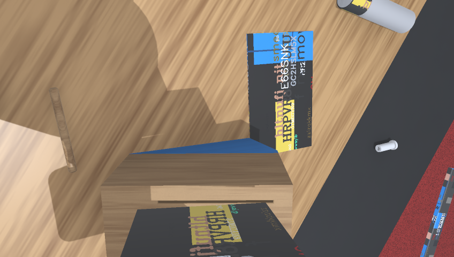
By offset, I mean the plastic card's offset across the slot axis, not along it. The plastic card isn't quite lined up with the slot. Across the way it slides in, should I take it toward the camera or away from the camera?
away

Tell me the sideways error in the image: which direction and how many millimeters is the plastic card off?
Left, 5.4 mm

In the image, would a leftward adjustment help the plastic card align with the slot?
No

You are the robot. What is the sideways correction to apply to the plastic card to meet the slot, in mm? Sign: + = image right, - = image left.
+5.4 mm

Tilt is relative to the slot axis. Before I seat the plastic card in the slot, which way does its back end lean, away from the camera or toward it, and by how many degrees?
Toward the camera, by 7 degrees.

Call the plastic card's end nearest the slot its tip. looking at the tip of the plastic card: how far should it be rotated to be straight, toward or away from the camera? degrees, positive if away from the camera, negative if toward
-7°

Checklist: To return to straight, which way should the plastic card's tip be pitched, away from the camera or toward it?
The tip should be pitched 7° toward the camera.

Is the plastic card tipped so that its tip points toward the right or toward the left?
Its tip points toward the left.
